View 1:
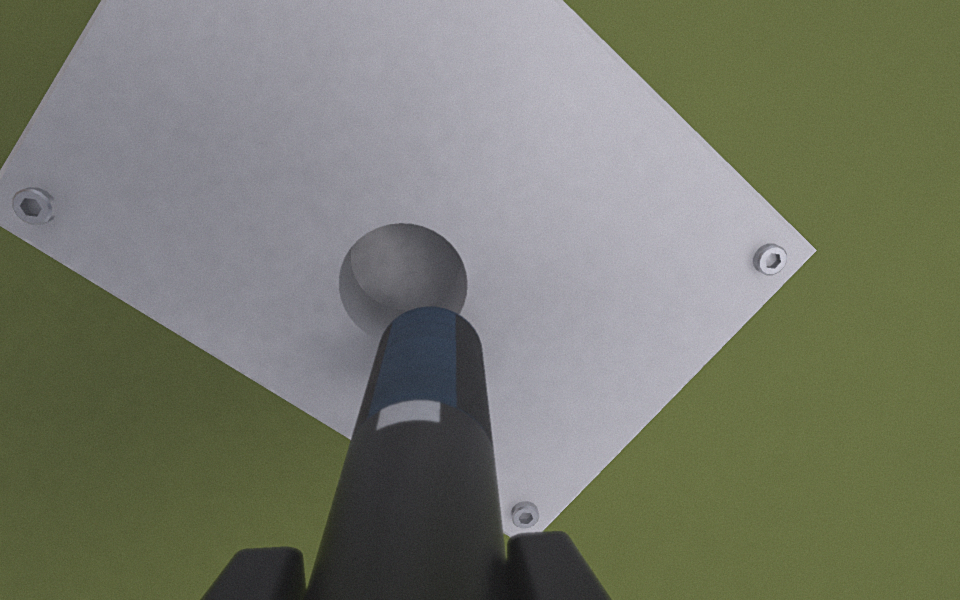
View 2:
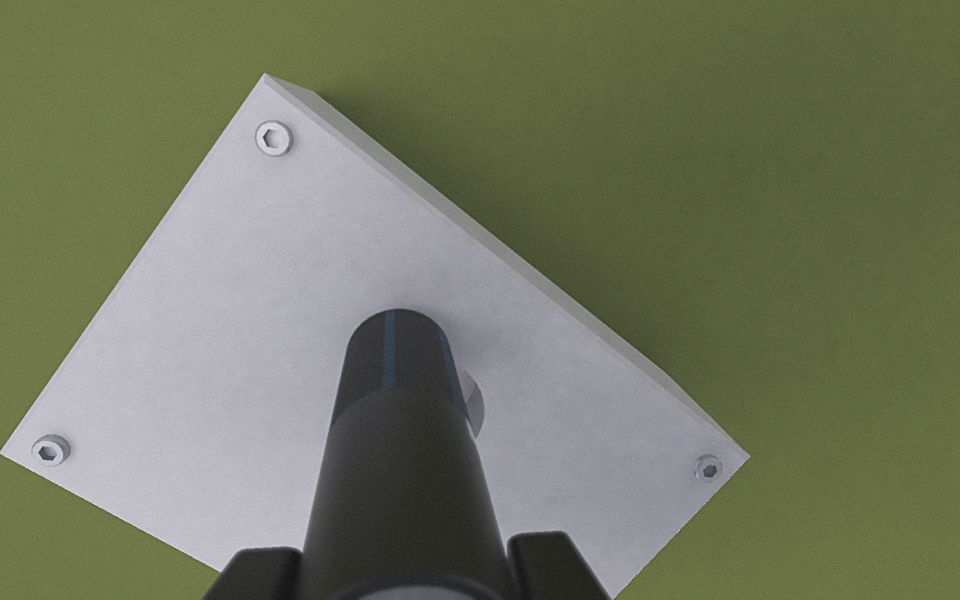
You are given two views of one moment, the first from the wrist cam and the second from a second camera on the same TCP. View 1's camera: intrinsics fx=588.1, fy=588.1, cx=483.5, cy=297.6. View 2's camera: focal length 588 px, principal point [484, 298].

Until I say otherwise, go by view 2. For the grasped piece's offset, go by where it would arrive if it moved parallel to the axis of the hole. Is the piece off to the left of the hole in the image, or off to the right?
It's off to the left.

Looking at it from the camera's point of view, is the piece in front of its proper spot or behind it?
front

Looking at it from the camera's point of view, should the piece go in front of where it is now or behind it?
behind
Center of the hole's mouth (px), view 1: [403, 286]
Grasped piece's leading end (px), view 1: [430, 354]
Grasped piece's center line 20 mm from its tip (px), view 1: [423, 433]
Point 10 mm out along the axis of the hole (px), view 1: [401, 312]
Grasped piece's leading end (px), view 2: [399, 357]
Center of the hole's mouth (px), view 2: [425, 413]
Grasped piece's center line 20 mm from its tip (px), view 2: [400, 427]
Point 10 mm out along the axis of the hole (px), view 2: [425, 448]
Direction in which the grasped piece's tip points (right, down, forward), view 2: [-0.15, -0.27, 0.95]
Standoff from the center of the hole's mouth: 1.7 mm
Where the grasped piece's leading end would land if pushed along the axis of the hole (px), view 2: [399, 353]
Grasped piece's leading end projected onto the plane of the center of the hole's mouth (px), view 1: [430, 348]

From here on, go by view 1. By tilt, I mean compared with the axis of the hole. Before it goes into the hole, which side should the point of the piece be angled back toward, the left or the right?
It should be angled back toward the left.
